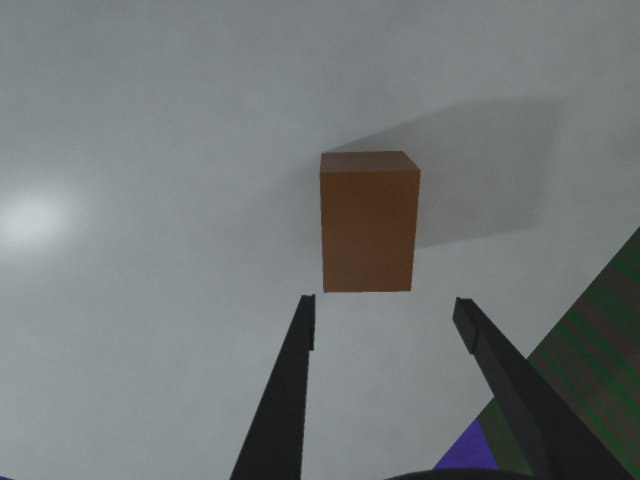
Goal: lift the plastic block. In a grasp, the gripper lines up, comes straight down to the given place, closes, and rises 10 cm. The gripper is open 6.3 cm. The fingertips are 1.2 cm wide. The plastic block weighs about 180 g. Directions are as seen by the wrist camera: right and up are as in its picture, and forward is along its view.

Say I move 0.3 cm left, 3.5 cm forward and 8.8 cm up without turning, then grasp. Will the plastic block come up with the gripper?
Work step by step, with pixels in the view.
Open fingertips: [310, 134] and [425, 136]
Their height above the table: 3.2 cm
Way in: clear.
Between the pads: nothing. They close 0.8 cm to the side of it.
Answer: No

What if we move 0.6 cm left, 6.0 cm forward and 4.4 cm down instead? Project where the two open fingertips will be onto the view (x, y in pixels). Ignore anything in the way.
[306, 359] and [408, 361]
